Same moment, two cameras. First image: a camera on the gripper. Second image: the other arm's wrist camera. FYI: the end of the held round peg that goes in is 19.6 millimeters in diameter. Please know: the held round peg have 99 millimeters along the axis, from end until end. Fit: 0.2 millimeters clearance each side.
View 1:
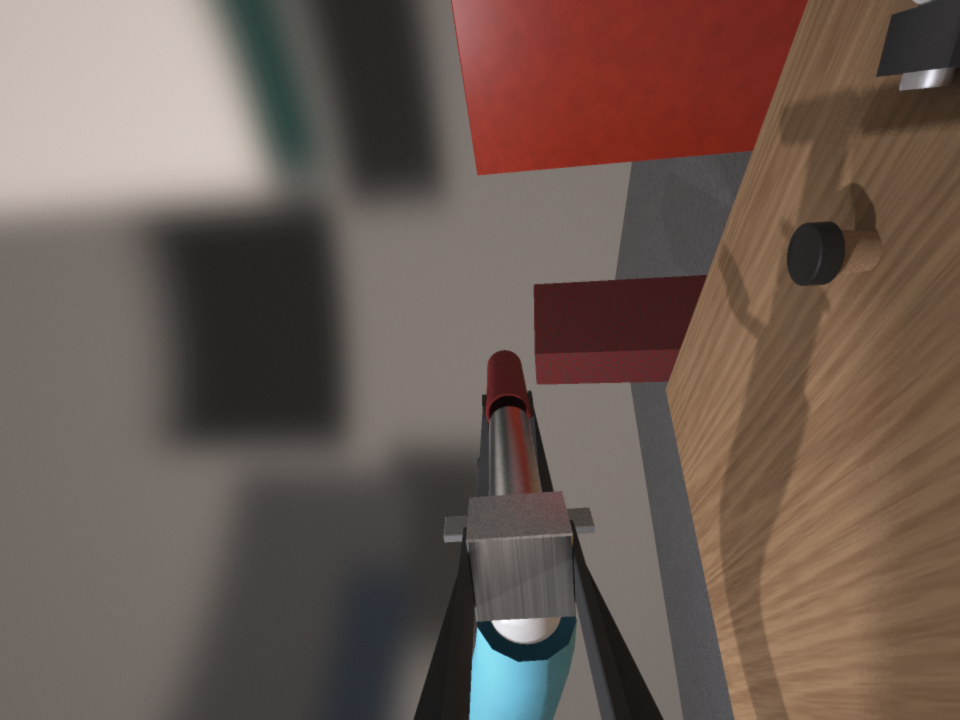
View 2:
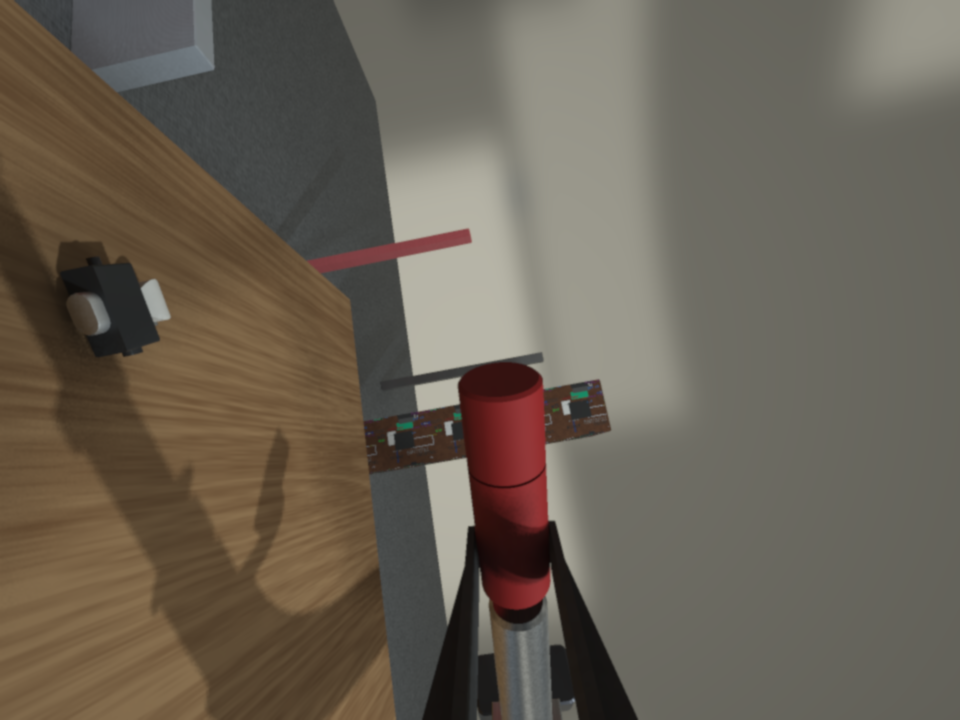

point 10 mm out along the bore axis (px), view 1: (509, 422)
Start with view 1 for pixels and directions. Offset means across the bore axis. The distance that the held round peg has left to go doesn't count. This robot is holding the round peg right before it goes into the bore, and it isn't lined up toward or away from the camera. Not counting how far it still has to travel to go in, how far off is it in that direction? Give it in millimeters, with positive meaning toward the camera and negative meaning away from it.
-1.5 mm
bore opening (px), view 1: (508, 413)
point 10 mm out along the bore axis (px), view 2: (517, 600)
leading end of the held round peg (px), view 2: (517, 600)
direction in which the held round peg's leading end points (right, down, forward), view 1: [0.02, -0.31, 0.95]
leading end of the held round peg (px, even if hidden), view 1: (509, 423)
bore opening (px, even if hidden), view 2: (515, 579)
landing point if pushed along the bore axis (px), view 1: (508, 416)
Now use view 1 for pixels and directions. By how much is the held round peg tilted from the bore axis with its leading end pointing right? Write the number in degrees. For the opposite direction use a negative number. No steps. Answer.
0
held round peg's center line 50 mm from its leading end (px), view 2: (525, 694)
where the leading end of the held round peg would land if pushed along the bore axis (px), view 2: (516, 582)
